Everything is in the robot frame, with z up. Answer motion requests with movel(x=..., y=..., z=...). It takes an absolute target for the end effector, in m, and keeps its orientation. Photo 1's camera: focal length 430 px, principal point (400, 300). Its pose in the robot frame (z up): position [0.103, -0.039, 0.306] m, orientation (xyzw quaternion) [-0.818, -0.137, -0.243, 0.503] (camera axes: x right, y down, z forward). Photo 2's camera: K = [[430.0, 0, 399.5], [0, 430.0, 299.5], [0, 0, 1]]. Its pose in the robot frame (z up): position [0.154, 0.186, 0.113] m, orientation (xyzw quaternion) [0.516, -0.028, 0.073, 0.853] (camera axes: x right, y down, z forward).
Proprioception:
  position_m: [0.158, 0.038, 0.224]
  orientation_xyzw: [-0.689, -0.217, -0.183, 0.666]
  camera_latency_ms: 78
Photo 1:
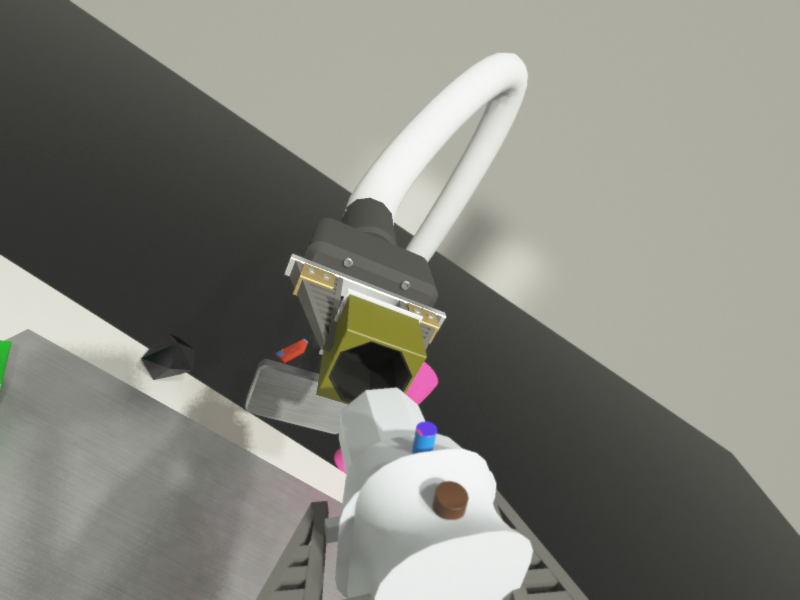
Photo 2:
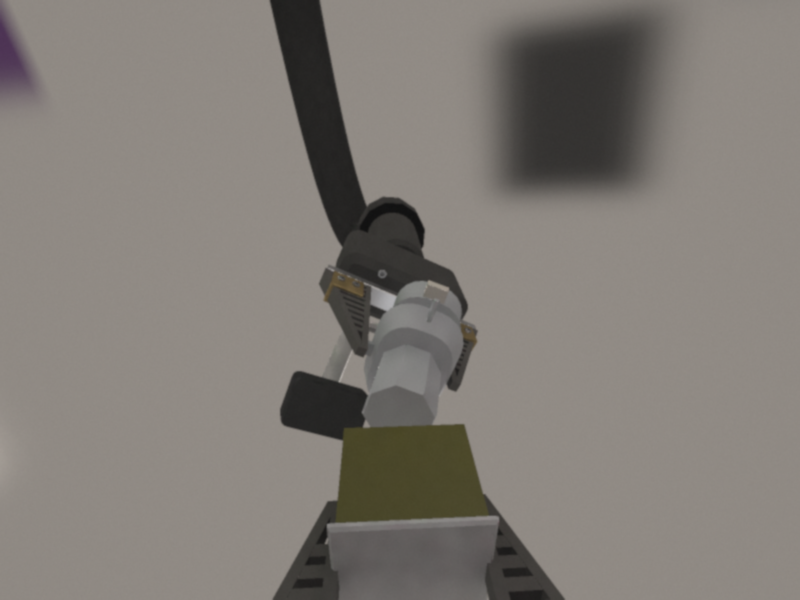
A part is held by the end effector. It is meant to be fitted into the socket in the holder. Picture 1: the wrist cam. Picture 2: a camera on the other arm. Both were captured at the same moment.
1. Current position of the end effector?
[0.158, 0.038, 0.224]
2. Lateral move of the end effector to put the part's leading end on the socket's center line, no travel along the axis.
movel(x=0.159, y=0.038, z=0.219)
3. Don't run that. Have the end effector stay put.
movel(x=0.158, y=0.038, z=0.224)
